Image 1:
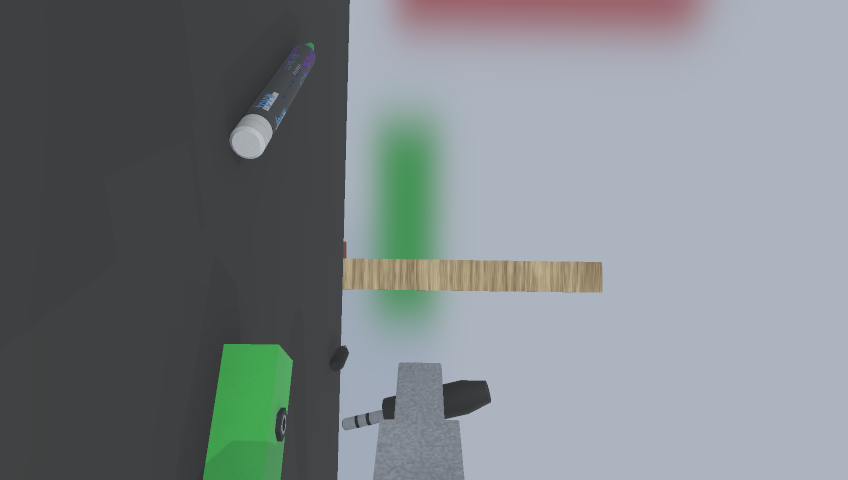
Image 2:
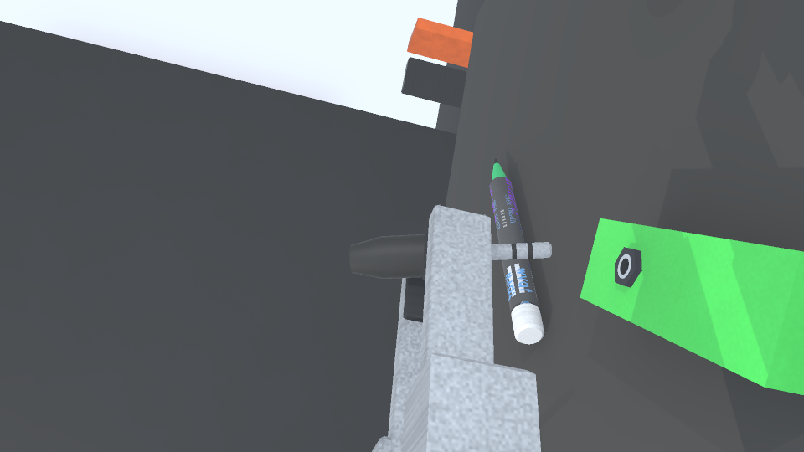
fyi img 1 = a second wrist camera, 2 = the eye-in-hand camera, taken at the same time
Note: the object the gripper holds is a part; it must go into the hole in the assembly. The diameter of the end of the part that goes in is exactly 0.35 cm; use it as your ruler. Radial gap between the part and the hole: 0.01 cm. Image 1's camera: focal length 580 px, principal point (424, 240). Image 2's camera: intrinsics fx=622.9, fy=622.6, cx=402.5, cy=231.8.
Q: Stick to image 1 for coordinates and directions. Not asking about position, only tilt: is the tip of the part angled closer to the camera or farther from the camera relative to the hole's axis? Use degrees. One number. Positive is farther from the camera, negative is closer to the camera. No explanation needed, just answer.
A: 15
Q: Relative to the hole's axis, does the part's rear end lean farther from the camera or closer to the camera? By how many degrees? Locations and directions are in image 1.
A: Closer, 15°
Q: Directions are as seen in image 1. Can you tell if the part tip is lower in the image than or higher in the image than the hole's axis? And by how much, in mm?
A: 0 mm
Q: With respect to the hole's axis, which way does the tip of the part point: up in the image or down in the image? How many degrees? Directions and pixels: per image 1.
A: Down, 12°
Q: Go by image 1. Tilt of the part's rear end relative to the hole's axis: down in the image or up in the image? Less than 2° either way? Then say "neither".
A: Up
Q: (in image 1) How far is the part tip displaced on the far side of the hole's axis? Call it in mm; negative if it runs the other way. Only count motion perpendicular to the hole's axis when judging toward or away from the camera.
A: 0
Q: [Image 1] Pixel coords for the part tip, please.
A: (343, 424)
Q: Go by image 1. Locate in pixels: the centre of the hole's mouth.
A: (283, 424)
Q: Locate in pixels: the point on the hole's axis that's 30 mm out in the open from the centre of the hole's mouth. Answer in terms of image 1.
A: (385, 425)
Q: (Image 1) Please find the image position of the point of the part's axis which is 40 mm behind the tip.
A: (473, 394)
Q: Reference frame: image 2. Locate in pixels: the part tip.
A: (551, 249)
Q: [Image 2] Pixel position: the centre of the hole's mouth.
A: (624, 266)
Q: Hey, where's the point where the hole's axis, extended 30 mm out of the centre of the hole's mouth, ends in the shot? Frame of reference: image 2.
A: (497, 237)
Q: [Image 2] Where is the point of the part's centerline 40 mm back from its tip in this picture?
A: (370, 258)
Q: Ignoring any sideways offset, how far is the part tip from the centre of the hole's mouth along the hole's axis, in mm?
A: 18 mm
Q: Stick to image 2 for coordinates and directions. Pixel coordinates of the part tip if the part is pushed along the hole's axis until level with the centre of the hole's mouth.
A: (624, 266)
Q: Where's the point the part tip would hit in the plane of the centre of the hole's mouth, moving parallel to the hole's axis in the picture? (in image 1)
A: (283, 424)
